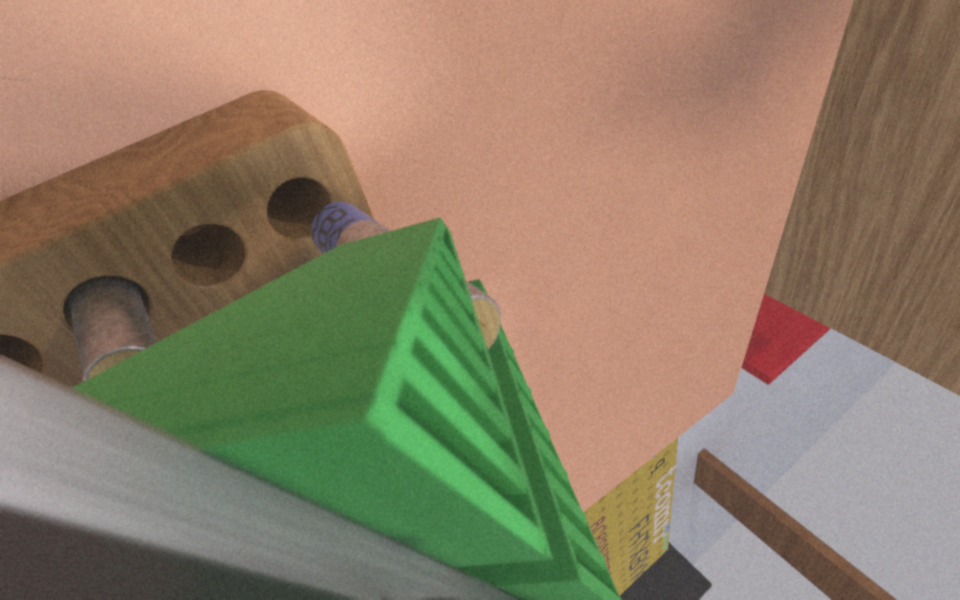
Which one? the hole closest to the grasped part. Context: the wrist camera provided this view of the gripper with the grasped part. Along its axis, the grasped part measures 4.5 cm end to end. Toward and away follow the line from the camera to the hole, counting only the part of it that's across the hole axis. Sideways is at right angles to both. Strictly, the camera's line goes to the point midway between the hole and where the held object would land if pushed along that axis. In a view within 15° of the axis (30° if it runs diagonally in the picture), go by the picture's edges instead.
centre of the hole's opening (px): (300, 209)
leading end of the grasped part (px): (337, 228)
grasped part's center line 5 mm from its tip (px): (348, 236)
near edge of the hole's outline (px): (278, 187)
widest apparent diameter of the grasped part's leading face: 53 px
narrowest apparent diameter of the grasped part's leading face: 48 px
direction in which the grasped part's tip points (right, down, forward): [-0.59, -0.40, 0.70]
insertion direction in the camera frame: [-0.57, -0.49, 0.66]
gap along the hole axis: 9 mm
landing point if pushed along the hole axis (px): (319, 210)
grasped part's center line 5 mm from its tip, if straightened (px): (348, 239)
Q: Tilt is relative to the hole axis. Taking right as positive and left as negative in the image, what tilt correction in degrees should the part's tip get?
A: 4°
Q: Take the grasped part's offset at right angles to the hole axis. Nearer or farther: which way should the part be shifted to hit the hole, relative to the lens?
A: Nearer
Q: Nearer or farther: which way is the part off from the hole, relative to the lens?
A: Farther
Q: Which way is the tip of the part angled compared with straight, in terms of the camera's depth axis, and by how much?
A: Away from the camera, 4°
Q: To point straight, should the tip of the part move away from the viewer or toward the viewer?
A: toward
